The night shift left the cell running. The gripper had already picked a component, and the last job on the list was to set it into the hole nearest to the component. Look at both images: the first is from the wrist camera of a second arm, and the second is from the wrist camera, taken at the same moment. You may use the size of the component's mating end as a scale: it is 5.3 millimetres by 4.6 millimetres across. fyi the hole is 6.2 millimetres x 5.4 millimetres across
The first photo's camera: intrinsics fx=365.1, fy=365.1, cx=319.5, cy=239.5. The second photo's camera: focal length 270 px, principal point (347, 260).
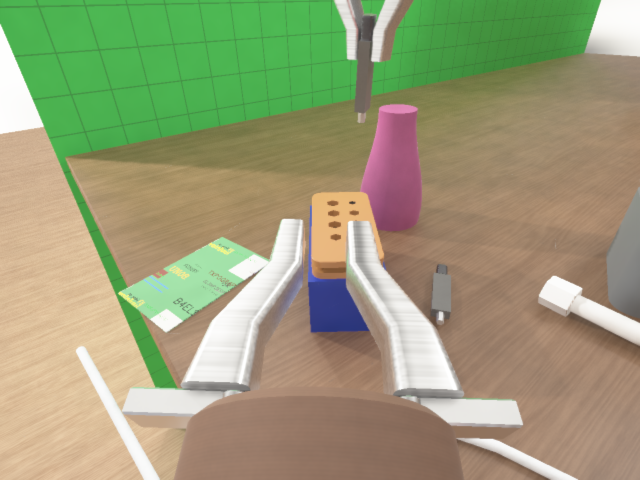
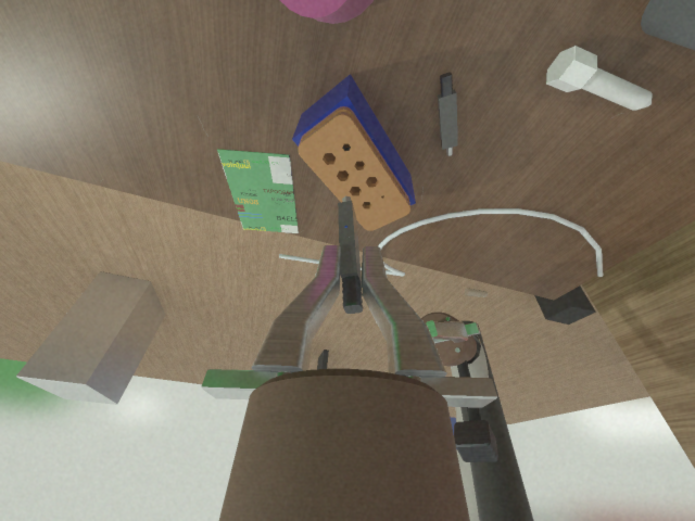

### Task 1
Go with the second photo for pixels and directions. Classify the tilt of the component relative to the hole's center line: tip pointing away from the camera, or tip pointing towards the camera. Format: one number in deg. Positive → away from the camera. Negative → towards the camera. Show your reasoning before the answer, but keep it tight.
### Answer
If it were straight, the component would be seen about 37° from end-on
It's seen about 42° from end-on
Its tail end leans 42 - 37 = 5° away from the camera, so its tip points towards the camera
Answer: -5
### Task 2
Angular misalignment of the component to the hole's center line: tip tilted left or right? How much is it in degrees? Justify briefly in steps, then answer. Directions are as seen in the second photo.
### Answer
Tip at (346, 199)
50 mm back along its center line: (351, 276)
If it were straight, that would be at (340, 271)
The difference has a component of 11.2 px right
At about 2.29 px/mm, that's 11.2 / 2.29 = 4.9 mm
Its tail end leans asin(4.9 / 50) = 6° that way, so its tip points left
Answer: 6° left
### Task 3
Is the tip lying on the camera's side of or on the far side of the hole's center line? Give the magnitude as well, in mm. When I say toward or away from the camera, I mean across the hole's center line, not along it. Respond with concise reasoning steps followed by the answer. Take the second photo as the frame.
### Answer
The second photo: tip at (346, 199), hole at (346, 147)
The first photo: tip at (361, 121), hole at (352, 202)
Let g be the gap along the axis, d the offset away from the second photo's camera, and s the offset to the right in the second photo
s ≈ 3.2 mm
In the second photo it looks 26.1 mm out along the axis: 0.46 g + 0.89 d - 0.01 s = 26.1
In the first photo it looks 57.5 mm out along the axis: 0.89 g - 0.37 d - 0.26 s = 57.5
Solving: g = 64.0 mm, d = -3.7 mm
Answer: 3.7 mm to the camera's side
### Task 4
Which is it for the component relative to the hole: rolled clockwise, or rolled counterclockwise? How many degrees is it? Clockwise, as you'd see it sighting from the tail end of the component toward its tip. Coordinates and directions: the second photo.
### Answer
Can't tell exactly from this view: somewhere between 40° clockwise and 4° clockwise. I'd look again from closer, or from another side.
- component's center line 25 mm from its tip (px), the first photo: (364, 85)
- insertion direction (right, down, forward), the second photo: [0.05, -0.77, 0.64]
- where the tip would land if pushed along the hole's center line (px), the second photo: (351, 142)
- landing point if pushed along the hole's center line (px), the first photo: (358, 202)
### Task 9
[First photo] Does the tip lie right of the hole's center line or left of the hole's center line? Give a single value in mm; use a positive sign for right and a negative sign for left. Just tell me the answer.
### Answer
4.8
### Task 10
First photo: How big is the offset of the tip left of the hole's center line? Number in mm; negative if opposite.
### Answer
-4.8
